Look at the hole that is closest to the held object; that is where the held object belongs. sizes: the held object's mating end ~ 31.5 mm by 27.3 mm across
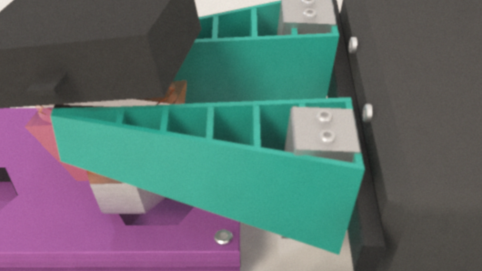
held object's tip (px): (137, 189)
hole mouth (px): (156, 193)
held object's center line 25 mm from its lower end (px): (115, 128)
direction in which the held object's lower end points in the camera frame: [0.19, 0.75, 0.63]
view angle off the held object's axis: 56 deg
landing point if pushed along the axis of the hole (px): (140, 205)

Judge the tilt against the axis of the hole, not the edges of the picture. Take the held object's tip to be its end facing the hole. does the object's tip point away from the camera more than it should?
no

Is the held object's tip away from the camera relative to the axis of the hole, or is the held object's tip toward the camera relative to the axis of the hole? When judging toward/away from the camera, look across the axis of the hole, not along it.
toward

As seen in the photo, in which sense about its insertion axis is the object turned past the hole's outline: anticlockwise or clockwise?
clockwise

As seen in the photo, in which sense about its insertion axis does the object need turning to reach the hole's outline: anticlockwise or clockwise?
anticlockwise

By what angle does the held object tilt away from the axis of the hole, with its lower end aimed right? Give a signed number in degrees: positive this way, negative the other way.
8

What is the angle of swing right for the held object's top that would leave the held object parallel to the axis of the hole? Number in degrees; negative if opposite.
8
